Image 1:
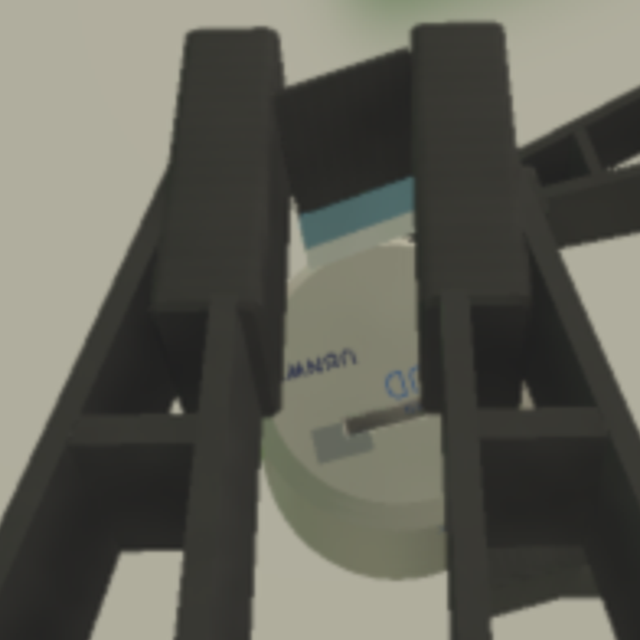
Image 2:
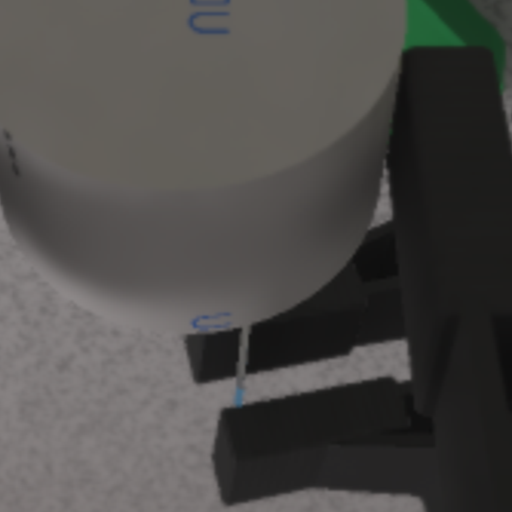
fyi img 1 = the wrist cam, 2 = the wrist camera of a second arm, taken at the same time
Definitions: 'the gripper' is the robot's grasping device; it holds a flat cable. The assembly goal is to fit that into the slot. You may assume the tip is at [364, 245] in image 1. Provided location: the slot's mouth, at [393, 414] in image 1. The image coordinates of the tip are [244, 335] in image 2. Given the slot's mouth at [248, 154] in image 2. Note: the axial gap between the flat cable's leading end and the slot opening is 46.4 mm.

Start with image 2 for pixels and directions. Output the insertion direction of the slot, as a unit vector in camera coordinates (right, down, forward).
[-0.03, -0.68, -0.73]
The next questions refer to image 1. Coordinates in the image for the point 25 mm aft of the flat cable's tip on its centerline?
[343, 94]
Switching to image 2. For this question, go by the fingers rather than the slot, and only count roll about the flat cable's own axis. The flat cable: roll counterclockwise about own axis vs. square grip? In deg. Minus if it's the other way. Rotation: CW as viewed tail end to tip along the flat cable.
20
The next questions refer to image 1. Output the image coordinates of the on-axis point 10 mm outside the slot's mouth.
[394, 384]
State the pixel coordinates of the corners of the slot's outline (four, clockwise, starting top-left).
[343, 419], [439, 394], [443, 410], [347, 435]
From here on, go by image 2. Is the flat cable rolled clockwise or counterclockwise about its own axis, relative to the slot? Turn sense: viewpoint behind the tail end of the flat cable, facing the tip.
Counterclockwise
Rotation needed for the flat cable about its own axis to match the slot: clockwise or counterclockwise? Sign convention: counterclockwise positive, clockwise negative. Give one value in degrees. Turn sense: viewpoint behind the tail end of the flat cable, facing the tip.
-6
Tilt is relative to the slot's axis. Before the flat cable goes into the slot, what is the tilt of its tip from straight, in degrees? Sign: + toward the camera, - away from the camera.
+2°
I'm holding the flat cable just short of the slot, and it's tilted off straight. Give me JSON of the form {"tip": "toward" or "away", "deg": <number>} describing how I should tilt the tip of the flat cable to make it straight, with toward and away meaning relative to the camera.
{"tip": "away", "deg": 2}
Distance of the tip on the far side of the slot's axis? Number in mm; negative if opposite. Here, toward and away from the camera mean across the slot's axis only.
3.0
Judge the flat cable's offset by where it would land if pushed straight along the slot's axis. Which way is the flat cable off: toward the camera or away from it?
Away from the camera, 3.0 mm.
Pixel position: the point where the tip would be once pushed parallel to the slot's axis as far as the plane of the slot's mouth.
[246, 130]
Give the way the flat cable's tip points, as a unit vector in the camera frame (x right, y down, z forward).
[0.00, -0.65, -0.76]
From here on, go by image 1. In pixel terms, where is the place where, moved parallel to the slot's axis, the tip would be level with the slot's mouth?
[370, 419]
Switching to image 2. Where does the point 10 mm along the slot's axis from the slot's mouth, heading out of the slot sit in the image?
[247, 206]
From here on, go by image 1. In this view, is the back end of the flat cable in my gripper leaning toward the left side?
Yes
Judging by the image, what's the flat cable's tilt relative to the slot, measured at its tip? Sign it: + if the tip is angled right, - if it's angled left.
3°
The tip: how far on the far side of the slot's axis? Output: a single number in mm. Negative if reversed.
-0.5
